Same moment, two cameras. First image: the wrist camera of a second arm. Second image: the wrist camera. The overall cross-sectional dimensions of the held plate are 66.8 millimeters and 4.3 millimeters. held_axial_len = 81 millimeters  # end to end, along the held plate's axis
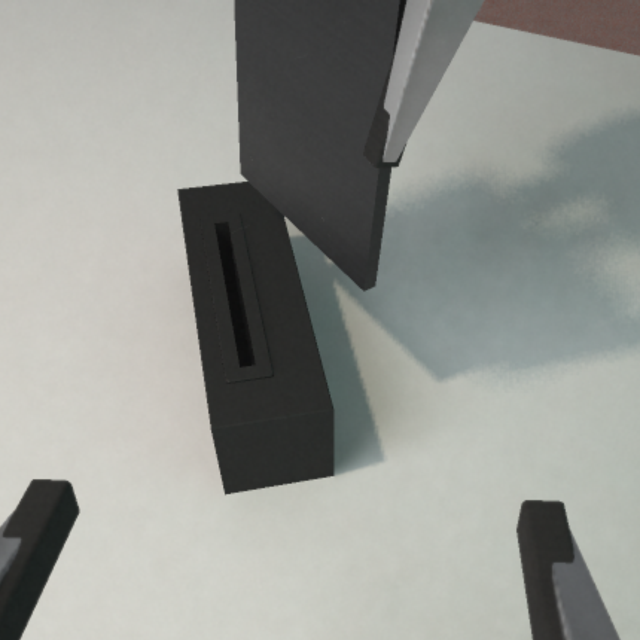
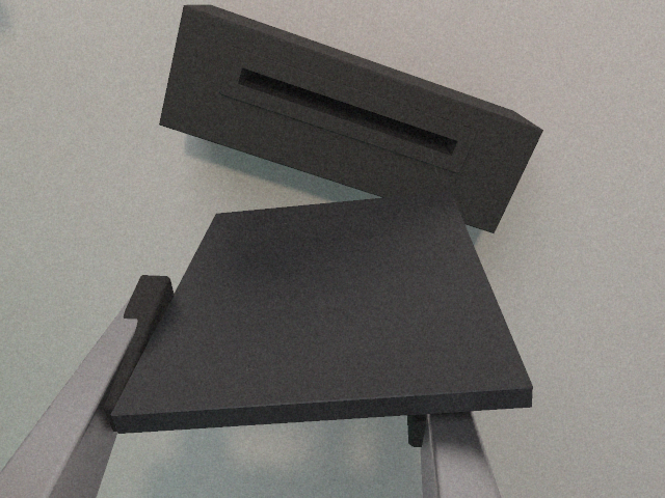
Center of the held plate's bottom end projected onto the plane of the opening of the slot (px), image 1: (305, 272)
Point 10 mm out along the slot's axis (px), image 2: (349, 119)
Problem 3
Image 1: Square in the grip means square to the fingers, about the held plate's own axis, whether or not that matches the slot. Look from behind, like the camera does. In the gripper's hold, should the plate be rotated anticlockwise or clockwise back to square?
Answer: It should be rotated clockwise by 7.6 degrees.
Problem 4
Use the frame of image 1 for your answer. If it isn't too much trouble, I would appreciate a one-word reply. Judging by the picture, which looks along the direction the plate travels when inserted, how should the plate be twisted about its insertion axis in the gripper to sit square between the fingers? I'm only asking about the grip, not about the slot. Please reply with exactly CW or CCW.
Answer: CW
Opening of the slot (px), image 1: (233, 289)
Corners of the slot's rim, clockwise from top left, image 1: (214, 223), (228, 221), (255, 365), (239, 367)
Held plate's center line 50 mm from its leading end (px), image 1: (310, 67)
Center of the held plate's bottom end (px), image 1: (304, 227)
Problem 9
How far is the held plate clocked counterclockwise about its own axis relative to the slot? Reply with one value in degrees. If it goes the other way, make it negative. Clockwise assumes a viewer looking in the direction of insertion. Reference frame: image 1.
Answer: 24.6
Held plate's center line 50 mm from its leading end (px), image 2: (325, 304)
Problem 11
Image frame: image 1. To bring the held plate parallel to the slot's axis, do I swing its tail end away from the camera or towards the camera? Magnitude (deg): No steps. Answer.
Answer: Towards, 1.5°
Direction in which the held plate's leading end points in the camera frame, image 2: [0.03, -0.46, 0.89]
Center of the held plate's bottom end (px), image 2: (332, 209)
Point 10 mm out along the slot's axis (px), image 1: (230, 265)
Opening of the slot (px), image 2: (349, 112)
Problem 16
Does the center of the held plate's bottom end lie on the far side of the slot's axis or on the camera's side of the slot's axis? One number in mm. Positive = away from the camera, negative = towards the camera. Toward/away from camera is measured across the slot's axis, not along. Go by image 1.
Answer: 5.4
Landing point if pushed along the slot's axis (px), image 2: (334, 189)
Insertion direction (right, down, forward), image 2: [0.03, -0.39, 0.92]
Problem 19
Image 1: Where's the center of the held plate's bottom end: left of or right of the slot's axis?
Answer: Right
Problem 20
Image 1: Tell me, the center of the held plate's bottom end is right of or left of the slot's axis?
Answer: Right
